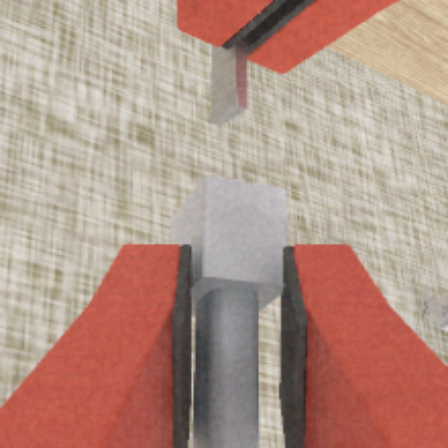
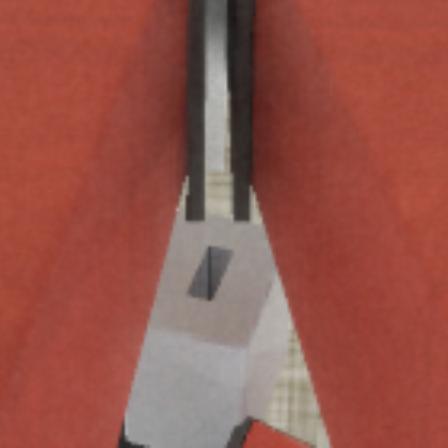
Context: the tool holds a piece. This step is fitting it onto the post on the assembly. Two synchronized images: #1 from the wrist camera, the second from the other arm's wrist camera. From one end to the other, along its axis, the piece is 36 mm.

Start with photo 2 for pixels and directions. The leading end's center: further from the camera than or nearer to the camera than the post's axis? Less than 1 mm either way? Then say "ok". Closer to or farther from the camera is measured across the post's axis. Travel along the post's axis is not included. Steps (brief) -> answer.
Photo 2: leading end at [210, 272], post at [213, 147]
Photo 1: leading end at [226, 203], post at [228, 115]
Let g be the gap along the axis, d the offset away from photo 2's camera, and s the offset to the right in photo 2
s ≈ -0.1 mm
In photo 2 it looks 11.4 mm out along the axis: 0.8 g - 0.6 d = 11.4
In photo 1 it looks 12.6 mm out along the axis: 0.87 g + 0.39 d + 0.29 s = 12.6
Solving: g = 14.4 mm, d = 0.2 mm
=> ok

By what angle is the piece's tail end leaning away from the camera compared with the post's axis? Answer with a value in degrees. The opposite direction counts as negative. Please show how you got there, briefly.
Leading end at [210, 272]
20 mm back along its center line: [209, 433]
If it were straight, that would be at [208, 433]
The difference has a component of 0.3 px nearer to the camera
At about 8.05 px/mm, that's 0.3 / 8.05 = 0.0 mm
Its tail end leans asin(0.0 / 20) = 0° that way
=> 0

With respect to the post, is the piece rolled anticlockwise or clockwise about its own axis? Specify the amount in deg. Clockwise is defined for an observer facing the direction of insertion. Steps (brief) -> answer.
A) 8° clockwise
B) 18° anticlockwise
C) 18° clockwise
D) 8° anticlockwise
Across its leading end, its midline runs from [151, 258] to [271, 286]
Matched to the post, that would run from [147, 272] to [273, 272]
So it's rolled about 18° anticlockwise
=> B

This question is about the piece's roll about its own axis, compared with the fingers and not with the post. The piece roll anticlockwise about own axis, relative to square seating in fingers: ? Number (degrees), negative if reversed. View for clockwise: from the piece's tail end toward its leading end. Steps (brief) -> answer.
Across its leading end, its midline runs from [151, 258] to [271, 286]
Square in the fingers, that would run from [160, 246] to [262, 300]
So it's rolled about 19° clockwise
=> -19
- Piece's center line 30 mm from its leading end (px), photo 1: [225, 416]
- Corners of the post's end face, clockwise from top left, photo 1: [209, 121], [236, 104], [247, 109], [220, 125]
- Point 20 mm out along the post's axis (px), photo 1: [227, 239]
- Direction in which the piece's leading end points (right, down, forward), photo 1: [0.01, -0.89, 0.46]
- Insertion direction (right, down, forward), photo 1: [0.02, -0.89, 0.46]
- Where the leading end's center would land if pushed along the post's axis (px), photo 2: [212, 147]
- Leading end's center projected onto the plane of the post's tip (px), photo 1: [227, 115]
